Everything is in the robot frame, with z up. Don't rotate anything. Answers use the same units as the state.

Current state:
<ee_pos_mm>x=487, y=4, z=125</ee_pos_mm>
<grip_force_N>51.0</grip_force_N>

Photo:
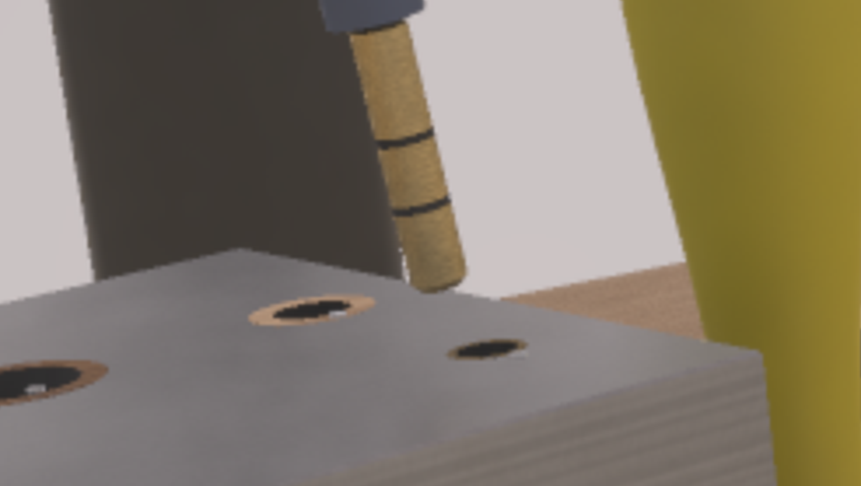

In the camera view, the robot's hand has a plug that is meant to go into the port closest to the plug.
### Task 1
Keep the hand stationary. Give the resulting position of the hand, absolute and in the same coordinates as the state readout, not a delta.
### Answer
x=487, y=4, z=125
